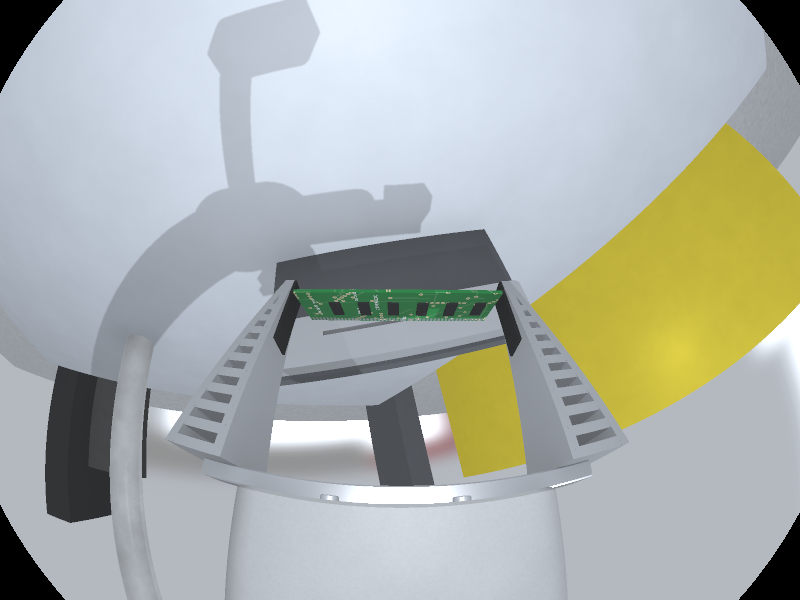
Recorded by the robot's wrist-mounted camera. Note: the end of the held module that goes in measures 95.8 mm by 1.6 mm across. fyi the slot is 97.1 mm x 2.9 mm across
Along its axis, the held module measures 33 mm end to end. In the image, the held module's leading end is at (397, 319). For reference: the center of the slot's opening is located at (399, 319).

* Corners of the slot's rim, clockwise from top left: (324, 330), (470, 304), (471, 308), (325, 335)
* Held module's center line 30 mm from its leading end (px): (397, 294)
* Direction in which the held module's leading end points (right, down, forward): [-0.01, 0.45, 0.89]
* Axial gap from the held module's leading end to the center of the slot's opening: 19.2 mm
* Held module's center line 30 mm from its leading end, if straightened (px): (395, 287)
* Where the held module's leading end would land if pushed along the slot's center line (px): (398, 335)
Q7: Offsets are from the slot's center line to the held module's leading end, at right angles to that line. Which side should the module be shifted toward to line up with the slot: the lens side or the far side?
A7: the far side
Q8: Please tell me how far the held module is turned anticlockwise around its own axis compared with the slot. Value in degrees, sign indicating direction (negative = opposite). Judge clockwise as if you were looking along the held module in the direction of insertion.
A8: -11
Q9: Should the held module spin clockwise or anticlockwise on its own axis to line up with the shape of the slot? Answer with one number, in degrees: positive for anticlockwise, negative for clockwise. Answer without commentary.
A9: 11
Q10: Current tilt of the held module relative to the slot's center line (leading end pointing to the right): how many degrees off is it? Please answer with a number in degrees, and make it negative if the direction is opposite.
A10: -1
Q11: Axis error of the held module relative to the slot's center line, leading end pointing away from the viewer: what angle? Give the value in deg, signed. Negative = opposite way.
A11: 7
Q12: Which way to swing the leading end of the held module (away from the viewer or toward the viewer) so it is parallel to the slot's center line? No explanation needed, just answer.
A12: Toward
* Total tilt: 7°
